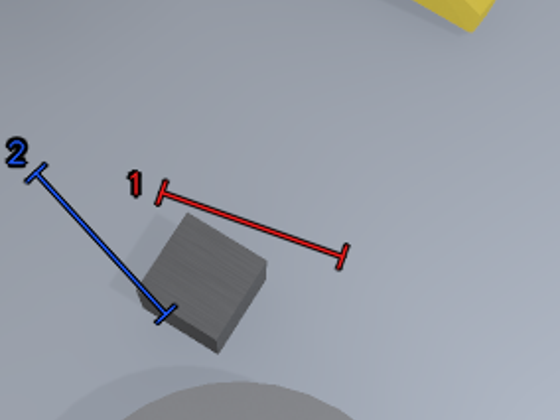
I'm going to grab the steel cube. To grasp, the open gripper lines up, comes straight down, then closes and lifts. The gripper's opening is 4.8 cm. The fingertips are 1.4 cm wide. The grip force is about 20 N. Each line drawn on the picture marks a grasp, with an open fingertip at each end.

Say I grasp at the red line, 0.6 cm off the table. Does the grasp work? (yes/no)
no
